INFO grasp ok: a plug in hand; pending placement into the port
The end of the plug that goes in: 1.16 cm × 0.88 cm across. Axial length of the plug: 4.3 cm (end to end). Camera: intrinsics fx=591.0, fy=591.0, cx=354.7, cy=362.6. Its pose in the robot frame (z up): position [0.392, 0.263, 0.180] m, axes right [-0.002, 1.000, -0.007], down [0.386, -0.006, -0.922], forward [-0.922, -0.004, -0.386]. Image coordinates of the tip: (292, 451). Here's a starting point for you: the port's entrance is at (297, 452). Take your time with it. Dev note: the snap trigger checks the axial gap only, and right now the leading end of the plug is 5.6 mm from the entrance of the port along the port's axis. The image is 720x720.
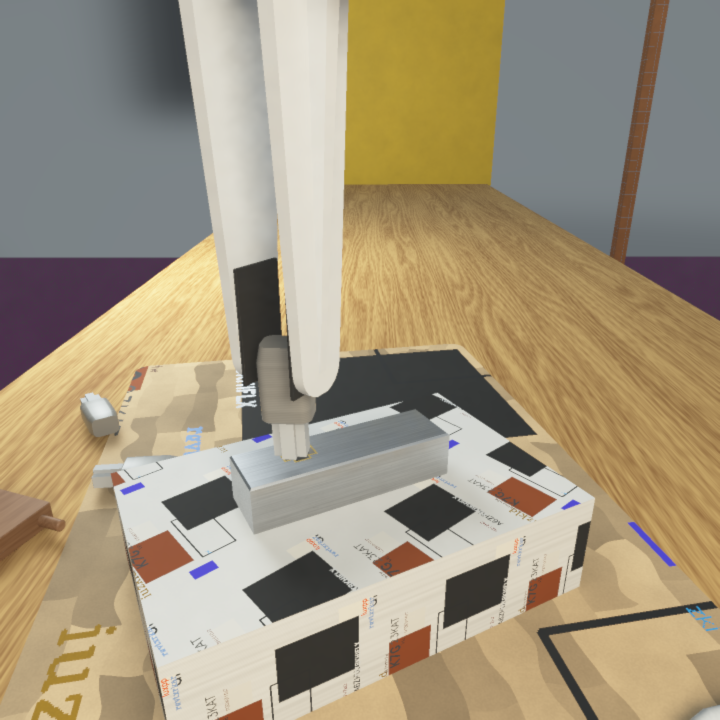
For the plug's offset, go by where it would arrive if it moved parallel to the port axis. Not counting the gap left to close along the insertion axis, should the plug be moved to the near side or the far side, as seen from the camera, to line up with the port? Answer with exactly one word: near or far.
far

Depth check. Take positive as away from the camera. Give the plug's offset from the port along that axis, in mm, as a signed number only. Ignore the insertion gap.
-9

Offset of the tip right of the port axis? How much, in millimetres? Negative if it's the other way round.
-2

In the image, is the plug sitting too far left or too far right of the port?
Left

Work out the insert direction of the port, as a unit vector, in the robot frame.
[0.00, 0.00, -1.00]

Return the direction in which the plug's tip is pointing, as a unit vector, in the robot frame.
[-0.01, 0.02, -1.00]

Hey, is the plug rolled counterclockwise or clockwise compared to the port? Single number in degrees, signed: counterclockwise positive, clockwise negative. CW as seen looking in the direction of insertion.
-34

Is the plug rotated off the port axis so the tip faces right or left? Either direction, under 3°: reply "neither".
neither
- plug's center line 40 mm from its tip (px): (284, 349)
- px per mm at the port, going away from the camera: 1.4
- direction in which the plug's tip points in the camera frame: [0.03, 0.92, 0.40]
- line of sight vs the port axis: 59°
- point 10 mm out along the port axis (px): (295, 429)
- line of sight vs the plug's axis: 59°
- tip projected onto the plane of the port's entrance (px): (293, 465)
